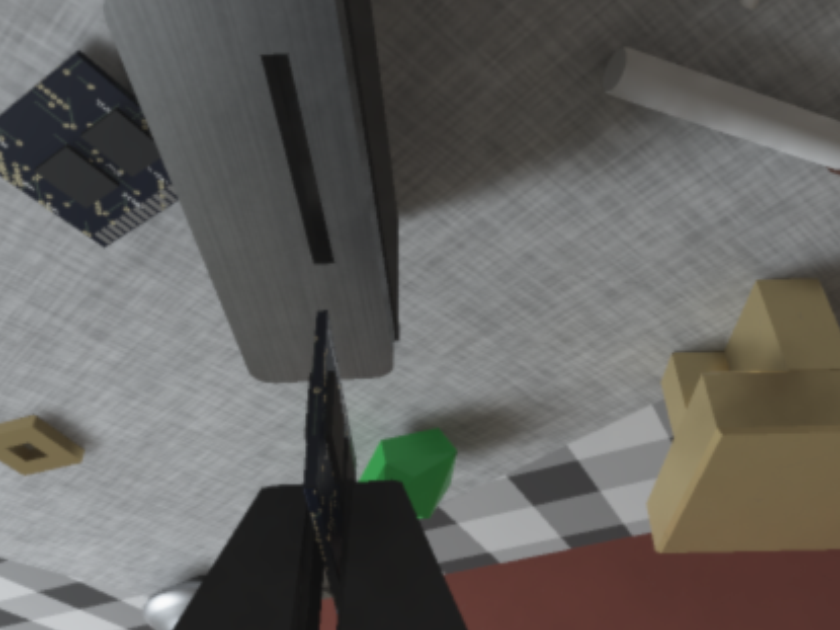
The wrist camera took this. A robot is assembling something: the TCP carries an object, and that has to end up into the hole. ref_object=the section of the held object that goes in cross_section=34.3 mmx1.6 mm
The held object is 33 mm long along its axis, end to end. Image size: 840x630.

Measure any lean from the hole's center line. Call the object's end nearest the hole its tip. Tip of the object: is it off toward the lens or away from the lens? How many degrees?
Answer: Away from the lens, 11°

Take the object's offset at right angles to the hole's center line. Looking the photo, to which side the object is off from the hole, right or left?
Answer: Right

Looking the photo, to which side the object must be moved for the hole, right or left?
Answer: Left

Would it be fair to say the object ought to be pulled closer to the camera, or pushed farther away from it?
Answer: pulled
